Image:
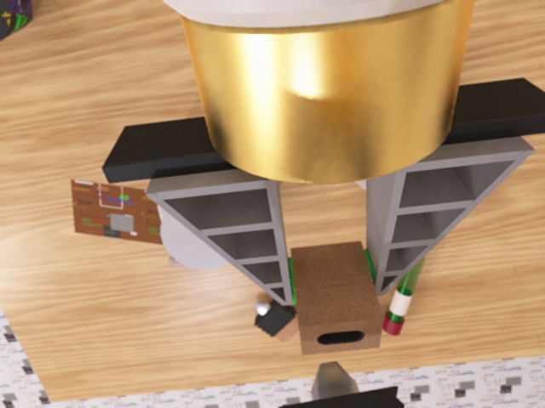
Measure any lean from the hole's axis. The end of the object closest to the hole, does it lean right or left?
It leans left.
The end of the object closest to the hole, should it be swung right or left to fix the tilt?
It should be swung right.
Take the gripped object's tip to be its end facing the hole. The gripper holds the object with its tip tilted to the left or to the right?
The tip is tilted to the left.
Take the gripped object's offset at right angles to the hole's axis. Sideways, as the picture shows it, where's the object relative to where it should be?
Too far left
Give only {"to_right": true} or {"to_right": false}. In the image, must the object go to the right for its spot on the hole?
{"to_right": true}
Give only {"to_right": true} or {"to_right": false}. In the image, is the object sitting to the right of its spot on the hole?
{"to_right": false}
